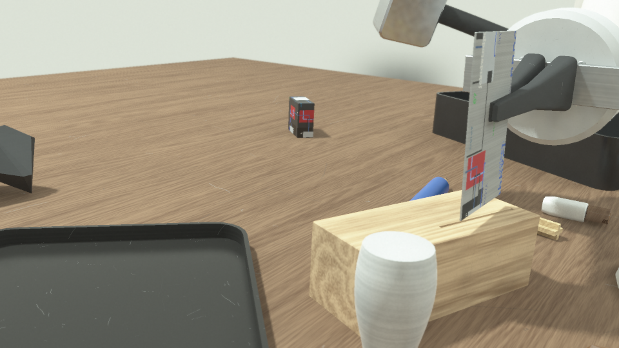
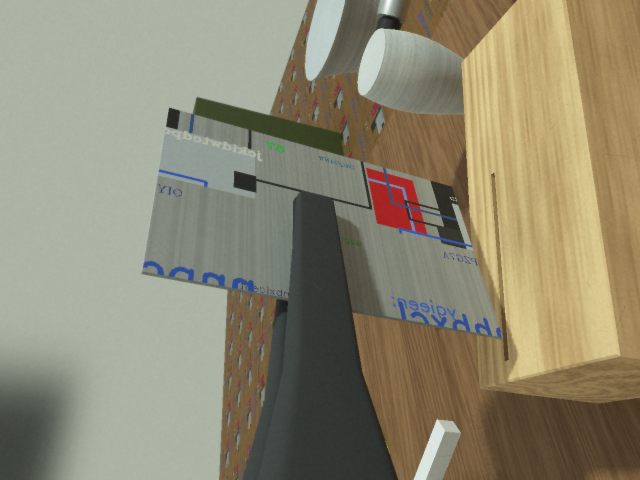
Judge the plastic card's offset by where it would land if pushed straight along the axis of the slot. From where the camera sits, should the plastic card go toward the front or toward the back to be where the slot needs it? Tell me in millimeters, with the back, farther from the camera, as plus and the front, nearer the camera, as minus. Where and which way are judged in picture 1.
+2 mm
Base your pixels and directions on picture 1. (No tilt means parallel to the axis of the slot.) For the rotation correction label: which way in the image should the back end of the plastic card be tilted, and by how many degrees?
Right, 3°
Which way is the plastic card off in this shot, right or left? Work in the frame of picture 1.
It's off to the right.
